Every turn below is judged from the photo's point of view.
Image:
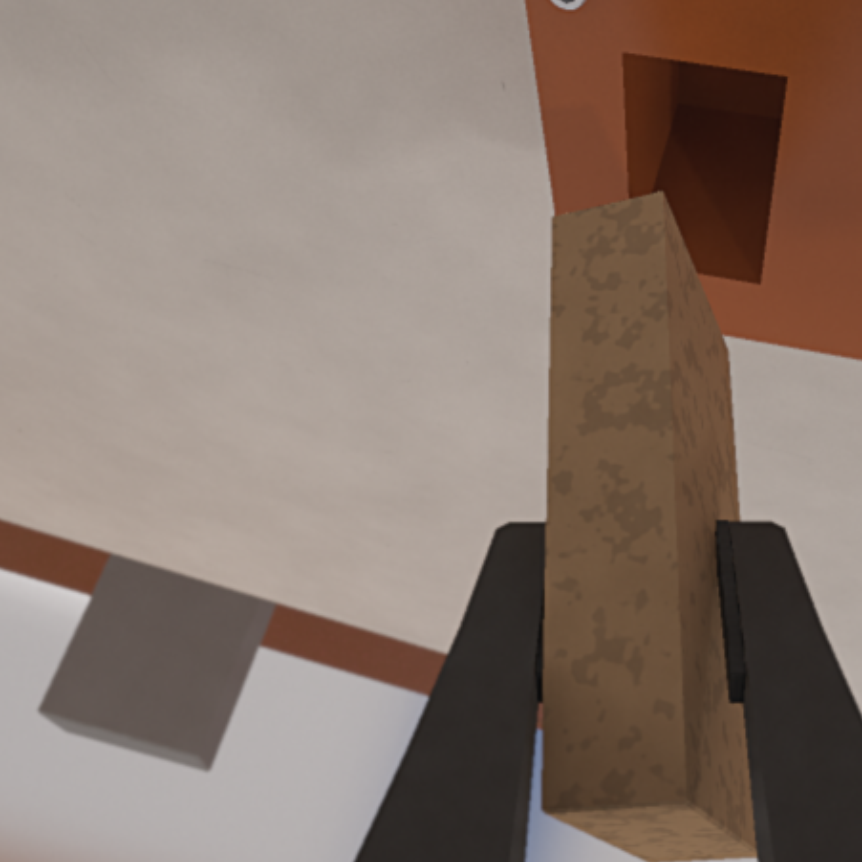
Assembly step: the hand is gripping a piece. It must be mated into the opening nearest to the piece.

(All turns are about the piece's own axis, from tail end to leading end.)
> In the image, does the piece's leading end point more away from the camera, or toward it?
Away
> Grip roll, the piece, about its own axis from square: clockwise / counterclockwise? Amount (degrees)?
Counterclockwise, 17°
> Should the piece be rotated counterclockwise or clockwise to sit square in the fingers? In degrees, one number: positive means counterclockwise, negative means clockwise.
-17
